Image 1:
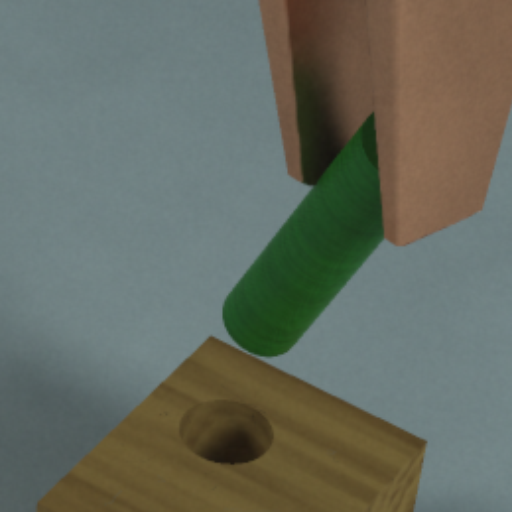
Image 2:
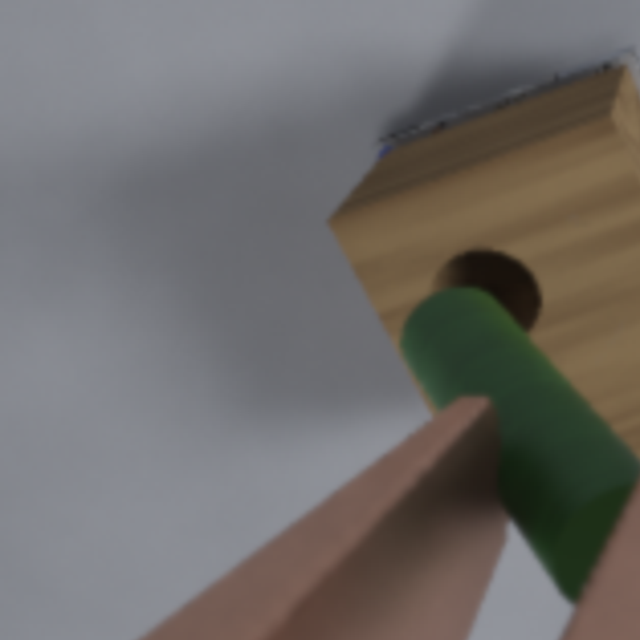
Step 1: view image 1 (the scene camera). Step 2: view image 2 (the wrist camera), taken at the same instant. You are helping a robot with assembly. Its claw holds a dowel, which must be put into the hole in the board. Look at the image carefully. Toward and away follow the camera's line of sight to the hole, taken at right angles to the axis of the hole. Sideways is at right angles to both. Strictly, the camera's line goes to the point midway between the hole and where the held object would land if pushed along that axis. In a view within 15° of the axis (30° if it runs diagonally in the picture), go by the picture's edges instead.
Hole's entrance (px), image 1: (226,431)
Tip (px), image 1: (261,319)
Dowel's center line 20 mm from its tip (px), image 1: (306,263)
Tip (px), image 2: (454,336)
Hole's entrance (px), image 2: (486,299)
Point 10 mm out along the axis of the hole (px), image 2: (474,326)
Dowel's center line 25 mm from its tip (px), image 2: (513,411)
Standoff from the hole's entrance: 23.1 mm
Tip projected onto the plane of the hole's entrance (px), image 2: (483,272)
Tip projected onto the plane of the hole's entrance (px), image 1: (246,423)
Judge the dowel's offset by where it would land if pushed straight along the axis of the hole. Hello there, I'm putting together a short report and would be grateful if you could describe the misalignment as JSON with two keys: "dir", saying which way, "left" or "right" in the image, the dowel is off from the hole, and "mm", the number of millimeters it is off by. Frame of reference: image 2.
{"dir": "left", "mm": 1.8}
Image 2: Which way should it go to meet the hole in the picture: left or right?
Right
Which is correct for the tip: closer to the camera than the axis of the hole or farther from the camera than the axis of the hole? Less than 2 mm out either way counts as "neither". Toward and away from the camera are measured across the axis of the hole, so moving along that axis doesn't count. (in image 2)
Closer
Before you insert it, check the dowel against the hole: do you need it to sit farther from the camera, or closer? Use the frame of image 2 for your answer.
Farther
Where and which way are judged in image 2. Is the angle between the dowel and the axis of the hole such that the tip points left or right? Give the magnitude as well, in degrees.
22° left
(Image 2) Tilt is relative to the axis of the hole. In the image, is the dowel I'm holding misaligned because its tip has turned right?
No
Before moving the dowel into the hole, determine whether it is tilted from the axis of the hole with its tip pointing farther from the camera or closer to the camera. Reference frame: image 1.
Farther
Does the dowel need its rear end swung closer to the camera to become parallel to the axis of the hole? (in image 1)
No
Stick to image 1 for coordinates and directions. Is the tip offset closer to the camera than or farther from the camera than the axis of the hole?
Farther
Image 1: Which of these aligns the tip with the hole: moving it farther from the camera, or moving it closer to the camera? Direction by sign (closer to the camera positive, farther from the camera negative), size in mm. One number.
2.9
